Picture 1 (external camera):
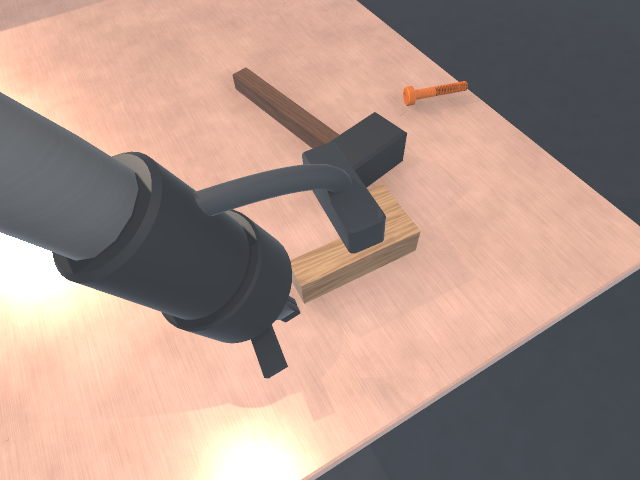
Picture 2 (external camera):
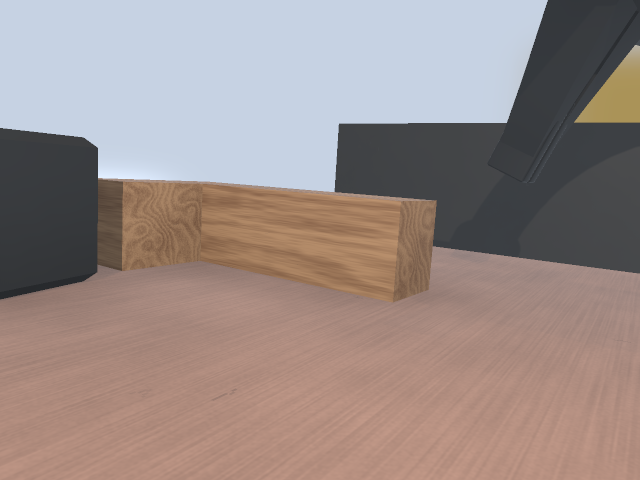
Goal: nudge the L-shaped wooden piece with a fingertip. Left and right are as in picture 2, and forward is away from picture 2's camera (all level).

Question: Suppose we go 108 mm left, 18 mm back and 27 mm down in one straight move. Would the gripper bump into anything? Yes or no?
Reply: Yes
